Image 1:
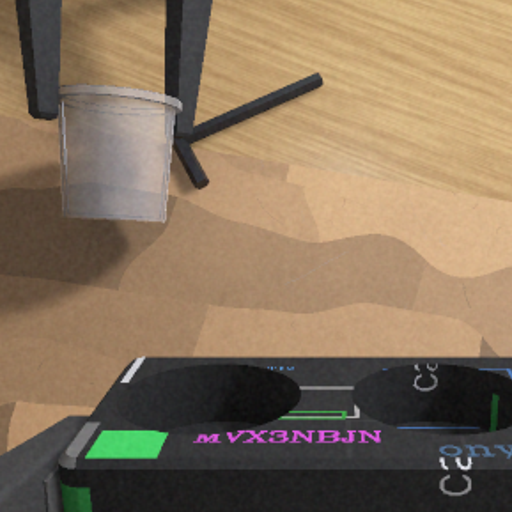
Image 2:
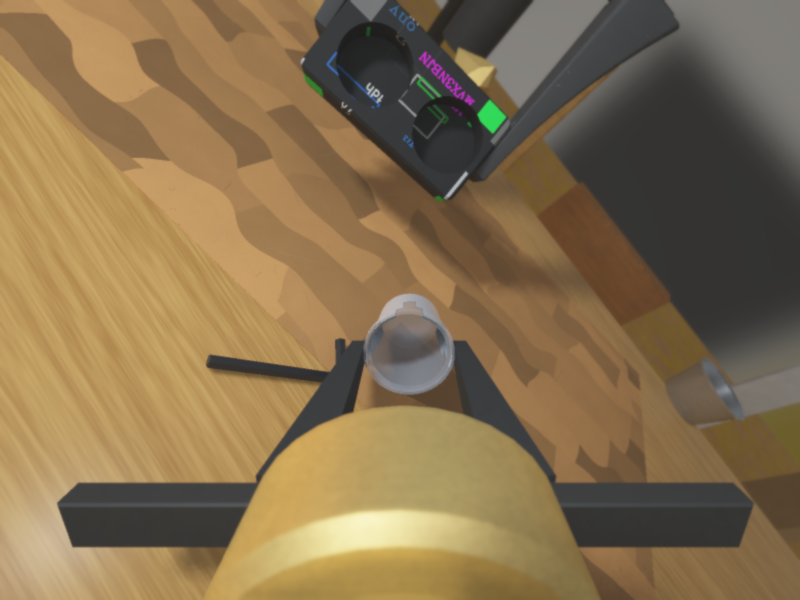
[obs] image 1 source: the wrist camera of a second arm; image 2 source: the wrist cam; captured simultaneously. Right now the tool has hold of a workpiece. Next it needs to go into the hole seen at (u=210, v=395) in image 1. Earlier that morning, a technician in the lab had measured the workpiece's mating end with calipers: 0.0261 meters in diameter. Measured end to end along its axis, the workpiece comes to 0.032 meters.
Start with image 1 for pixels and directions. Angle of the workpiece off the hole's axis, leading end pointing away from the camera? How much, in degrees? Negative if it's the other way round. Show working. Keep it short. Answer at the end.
If it were straight, the workpiece would be seen about 81° from end-on
It's seen about 91° from end-on
Its back end leans 91 - 81 = 10° away from the camera, so its leading end points toward the camera
=> -10
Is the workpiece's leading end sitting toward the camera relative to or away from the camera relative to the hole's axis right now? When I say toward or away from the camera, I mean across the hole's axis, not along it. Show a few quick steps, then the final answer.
Image 1: leading end at [114, 219], hole at [210, 395]
Image 2: leading end at [409, 322], hole at [448, 135]
Let g be the gap along the axis, d the offset away from image 1's camera, and s the offset to the right in image 1
s ≈ -17.3 mm
In image 1 it looks 48.2 mm out along the axis: 0.93 g + 0.38 d + 0.02 s = 48.2
In image 2 it looks -58.0 mm out along the axis: 0.32 g - 0.86 d - 0.39 s = -58.0
Solving: g = 18.6 mm, d = 82.2 mm
=> Away
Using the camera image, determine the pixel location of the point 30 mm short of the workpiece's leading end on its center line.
[116, 104]
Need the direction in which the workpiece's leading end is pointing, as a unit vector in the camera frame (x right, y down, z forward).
[-0.05, 0.99, 0.11]
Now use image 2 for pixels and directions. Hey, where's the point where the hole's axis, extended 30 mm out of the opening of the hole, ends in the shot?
[468, 118]
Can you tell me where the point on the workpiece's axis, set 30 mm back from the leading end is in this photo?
[409, 352]
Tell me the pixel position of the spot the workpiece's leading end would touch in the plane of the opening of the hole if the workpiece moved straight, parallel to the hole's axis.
[403, 312]
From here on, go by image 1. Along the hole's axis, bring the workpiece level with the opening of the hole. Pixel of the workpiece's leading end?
[120, 288]
